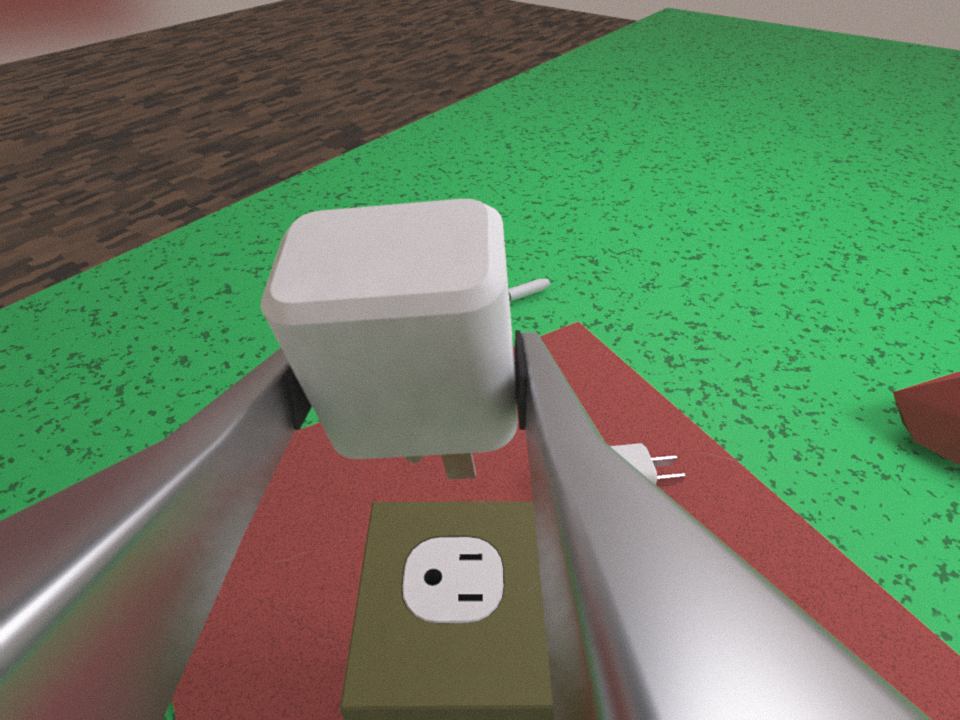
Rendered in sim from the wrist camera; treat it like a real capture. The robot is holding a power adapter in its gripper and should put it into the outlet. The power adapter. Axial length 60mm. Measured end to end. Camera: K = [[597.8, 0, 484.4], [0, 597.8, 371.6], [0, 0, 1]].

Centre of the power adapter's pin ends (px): [440, 454]
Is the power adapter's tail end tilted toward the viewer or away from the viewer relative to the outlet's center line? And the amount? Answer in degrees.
7° toward
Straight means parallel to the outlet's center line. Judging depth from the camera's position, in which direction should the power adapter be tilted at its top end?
Away from the camera's position
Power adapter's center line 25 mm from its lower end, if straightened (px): [434, 375]
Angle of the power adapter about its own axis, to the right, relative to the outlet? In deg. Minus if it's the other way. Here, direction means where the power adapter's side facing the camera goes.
0
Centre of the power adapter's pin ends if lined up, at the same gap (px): [444, 459]
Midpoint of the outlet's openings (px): [453, 576]
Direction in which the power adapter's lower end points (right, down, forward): [0.09, 0.64, 0.76]
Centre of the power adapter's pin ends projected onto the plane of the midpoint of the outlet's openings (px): [449, 572]
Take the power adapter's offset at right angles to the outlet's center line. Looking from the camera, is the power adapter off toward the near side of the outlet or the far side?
Far side
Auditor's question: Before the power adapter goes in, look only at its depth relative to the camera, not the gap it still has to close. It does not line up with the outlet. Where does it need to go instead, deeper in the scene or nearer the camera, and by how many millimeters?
Nearer the camera, 2 mm
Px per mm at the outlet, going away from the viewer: 3.2
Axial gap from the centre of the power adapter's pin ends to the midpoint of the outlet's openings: 5.4 cm
